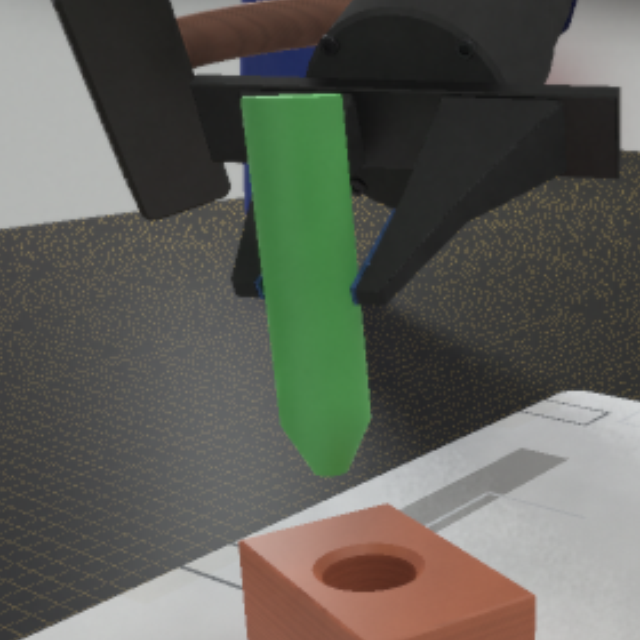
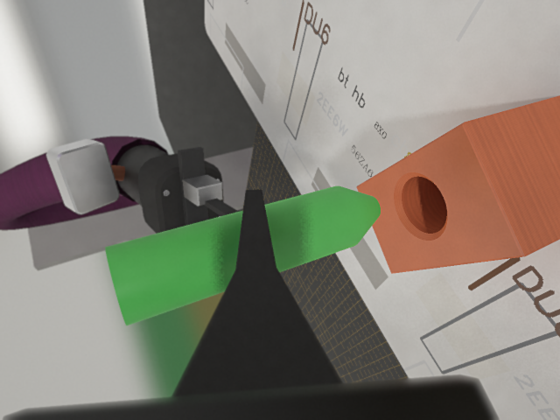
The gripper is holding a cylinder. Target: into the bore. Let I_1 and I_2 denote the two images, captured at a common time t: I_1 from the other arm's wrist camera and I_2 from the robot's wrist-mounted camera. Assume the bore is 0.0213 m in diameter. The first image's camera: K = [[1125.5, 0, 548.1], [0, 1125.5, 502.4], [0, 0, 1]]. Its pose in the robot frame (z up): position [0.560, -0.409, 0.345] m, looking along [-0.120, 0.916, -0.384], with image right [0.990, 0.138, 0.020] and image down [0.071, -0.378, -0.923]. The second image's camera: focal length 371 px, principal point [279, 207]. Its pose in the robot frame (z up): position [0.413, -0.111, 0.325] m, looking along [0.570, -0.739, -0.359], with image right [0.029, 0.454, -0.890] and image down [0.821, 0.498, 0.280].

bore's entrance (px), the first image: [369, 566]
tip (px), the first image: [331, 470]
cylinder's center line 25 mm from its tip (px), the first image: [319, 360]
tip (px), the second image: [372, 207]
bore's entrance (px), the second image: [418, 206]
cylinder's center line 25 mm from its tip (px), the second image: [305, 227]
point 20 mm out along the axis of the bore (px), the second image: [373, 223]
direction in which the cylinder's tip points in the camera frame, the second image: [0.89, -0.24, 0.39]
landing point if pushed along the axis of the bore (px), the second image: [424, 189]
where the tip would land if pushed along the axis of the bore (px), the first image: [336, 562]

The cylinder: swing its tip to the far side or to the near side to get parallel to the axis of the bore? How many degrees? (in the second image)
2° to the near side

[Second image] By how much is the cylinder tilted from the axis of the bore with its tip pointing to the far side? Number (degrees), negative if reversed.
2

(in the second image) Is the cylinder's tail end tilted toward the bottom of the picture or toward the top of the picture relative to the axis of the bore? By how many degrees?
2° up

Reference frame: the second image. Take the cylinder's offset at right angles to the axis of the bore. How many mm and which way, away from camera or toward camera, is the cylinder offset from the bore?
6.2 mm toward the camera.

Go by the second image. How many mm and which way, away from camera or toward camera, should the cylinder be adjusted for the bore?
6.2 mm away from the camera.

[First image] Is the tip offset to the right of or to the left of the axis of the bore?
left

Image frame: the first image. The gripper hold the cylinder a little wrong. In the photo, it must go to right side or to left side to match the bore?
Right side
